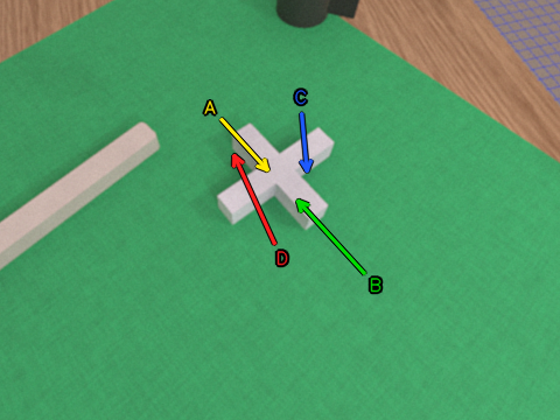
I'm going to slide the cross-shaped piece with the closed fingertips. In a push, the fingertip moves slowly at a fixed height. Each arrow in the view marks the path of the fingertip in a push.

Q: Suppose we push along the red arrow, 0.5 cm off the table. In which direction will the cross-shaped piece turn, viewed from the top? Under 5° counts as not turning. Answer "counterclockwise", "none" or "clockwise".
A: clockwise
